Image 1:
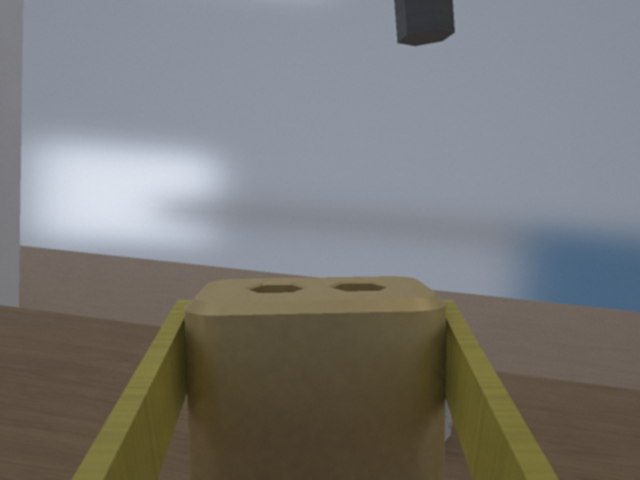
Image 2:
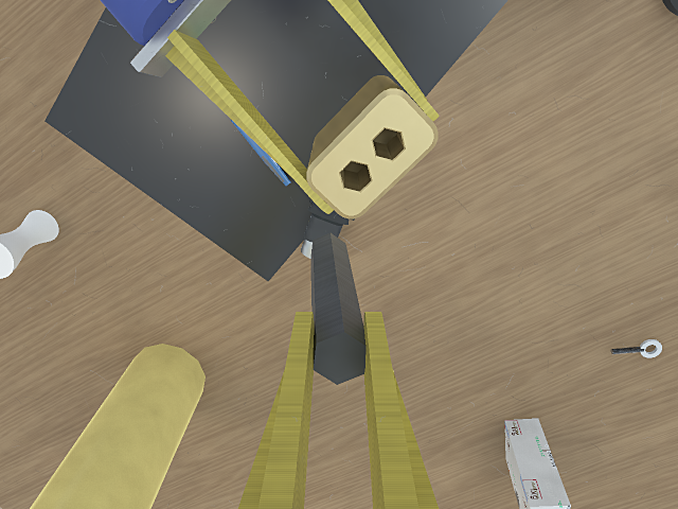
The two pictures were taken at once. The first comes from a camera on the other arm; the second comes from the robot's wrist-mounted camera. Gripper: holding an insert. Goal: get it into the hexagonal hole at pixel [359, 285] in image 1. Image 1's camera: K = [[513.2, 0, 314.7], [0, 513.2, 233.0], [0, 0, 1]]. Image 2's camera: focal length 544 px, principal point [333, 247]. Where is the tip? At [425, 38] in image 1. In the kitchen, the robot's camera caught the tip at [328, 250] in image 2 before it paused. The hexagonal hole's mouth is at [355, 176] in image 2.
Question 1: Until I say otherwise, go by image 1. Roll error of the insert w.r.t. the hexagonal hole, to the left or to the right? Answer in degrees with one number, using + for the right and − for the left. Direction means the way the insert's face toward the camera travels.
-22.3
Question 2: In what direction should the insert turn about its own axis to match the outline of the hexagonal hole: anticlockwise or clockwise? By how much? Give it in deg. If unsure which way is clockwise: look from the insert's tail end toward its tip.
anticlockwise, 22.3 degrees
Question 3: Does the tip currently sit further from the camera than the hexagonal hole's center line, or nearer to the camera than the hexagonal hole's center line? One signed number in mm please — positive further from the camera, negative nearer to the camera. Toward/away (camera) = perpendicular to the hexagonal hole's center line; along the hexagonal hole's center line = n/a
2.9
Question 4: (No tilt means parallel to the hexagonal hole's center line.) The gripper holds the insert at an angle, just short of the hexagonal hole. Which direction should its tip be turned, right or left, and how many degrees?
Left, 4.3 degrees
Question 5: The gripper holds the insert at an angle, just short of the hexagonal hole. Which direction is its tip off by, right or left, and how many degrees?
Right, 4.3 degrees
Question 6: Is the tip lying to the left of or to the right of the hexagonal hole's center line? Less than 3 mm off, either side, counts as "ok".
right
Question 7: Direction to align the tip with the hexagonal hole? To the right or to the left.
left
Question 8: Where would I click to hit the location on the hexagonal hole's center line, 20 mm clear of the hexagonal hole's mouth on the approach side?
[358, 195]
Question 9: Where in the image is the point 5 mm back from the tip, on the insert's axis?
[423, 14]
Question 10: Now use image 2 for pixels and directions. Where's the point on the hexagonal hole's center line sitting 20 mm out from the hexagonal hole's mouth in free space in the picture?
[357, 190]
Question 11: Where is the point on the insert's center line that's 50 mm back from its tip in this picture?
[336, 321]
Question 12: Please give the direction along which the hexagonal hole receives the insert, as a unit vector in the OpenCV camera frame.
[0.01, -0.37, 0.93]
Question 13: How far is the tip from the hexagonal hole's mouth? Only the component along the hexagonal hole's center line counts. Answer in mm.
53.4 mm
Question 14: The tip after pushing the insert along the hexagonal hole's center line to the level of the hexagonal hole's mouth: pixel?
[330, 201]
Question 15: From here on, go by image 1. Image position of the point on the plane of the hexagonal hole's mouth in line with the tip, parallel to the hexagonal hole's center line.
[424, 284]
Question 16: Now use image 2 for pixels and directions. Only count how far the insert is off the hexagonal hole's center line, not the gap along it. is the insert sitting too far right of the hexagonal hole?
no
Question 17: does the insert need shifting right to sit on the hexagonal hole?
yes
